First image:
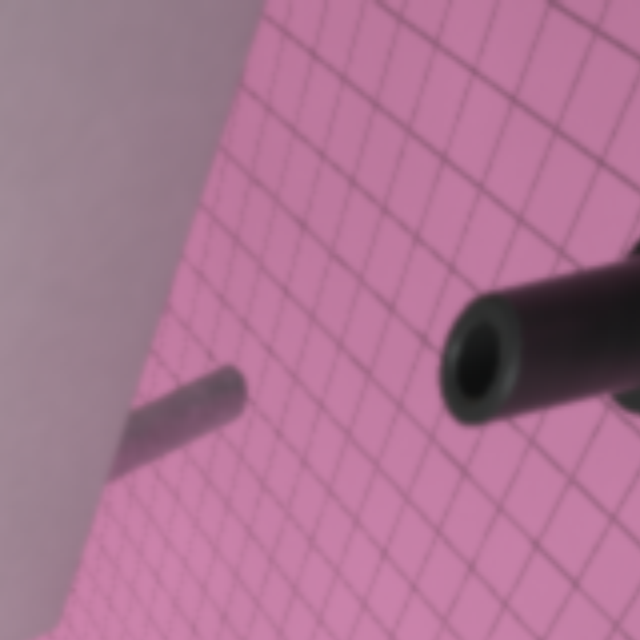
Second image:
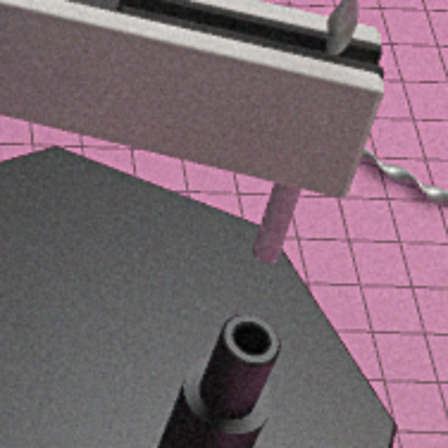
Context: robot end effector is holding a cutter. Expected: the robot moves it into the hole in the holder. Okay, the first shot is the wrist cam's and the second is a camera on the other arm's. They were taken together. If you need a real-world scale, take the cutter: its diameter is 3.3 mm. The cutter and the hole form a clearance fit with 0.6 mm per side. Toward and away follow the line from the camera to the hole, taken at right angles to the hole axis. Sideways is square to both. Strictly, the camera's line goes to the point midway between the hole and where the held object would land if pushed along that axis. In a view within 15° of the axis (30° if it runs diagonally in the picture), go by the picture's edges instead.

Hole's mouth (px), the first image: (473, 363)
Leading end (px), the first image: (233, 390)
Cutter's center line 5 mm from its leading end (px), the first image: (169, 422)
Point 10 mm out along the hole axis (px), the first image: (334, 396)
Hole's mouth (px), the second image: (251, 338)
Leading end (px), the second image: (264, 255)
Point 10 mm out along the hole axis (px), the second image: (269, 297)
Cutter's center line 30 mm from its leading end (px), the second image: (328, 62)
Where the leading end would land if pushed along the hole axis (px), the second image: (232, 333)
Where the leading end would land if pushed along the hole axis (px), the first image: (495, 328)

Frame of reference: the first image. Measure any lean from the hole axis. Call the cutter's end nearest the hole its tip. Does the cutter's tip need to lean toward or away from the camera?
It needs to lean toward the camera.

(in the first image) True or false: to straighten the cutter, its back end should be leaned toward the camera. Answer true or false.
false

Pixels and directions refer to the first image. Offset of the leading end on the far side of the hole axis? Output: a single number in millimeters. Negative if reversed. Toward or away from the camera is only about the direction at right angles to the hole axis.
-2

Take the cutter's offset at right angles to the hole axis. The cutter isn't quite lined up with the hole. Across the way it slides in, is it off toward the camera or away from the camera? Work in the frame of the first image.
toward

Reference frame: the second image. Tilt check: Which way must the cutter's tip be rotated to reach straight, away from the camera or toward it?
The tip must be rotated 13.6° away from the camera.

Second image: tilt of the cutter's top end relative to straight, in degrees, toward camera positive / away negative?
-13.6°
